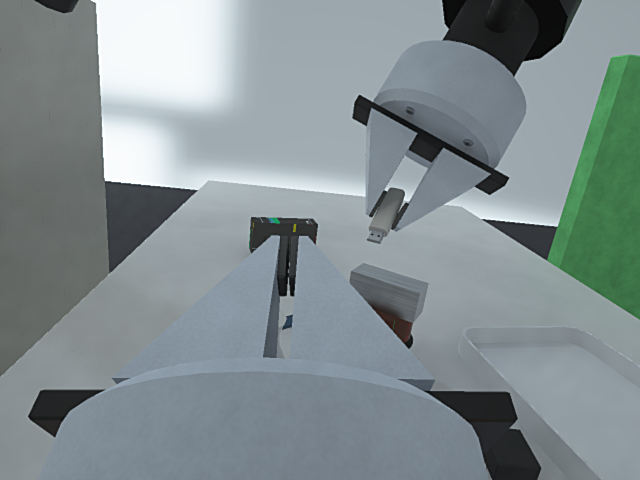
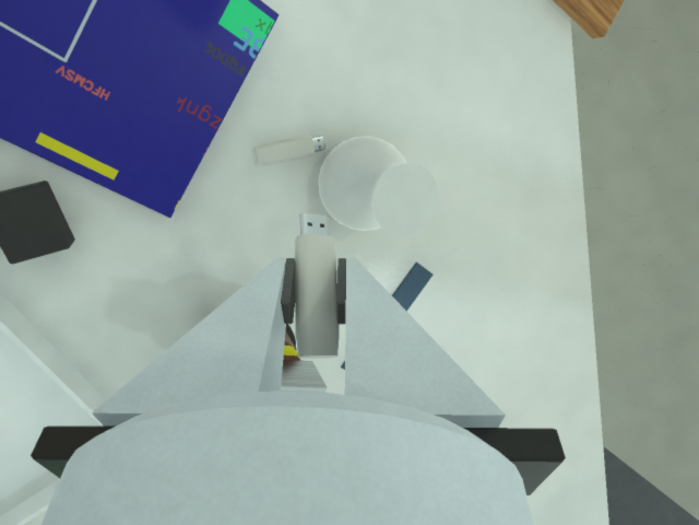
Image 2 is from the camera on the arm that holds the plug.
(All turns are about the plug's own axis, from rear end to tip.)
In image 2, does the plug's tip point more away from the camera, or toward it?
Away

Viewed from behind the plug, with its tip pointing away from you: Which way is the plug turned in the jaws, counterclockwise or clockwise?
Clockwise

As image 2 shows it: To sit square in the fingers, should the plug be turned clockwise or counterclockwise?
Counterclockwise

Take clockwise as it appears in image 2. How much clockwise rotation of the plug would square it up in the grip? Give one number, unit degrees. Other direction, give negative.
-23
